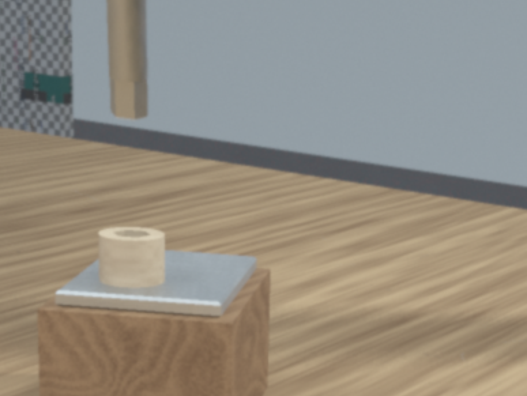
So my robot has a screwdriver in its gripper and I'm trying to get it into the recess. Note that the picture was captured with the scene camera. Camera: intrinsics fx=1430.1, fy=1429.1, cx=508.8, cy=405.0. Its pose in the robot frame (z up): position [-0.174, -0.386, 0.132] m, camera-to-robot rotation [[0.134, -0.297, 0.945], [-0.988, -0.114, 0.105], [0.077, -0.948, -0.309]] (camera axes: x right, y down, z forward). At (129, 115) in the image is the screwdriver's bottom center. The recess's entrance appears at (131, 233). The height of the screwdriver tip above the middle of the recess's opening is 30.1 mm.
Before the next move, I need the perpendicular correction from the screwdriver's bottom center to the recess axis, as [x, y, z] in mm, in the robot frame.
[-0.8, -0.8, 0.0]
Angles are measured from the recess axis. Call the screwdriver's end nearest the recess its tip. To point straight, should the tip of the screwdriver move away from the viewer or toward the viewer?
toward
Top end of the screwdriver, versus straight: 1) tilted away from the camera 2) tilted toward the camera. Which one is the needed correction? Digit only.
1
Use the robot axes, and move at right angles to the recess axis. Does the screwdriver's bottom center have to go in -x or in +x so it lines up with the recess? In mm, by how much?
-x, 0.8 mm
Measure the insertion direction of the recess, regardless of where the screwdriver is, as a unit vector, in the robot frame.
[0.00, 0.00, -1.00]
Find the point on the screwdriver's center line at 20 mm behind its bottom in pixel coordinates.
(127, 36)
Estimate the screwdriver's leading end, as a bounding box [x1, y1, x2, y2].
[113, 111, 144, 120]
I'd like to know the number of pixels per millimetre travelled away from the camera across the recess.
0.8
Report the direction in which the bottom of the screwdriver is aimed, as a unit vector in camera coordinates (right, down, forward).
[-0.10, 0.88, 0.47]
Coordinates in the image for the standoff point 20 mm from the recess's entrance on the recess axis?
(131, 156)
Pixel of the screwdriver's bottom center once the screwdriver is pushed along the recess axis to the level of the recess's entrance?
(130, 232)
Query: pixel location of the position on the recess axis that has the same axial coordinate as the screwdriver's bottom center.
(131, 116)
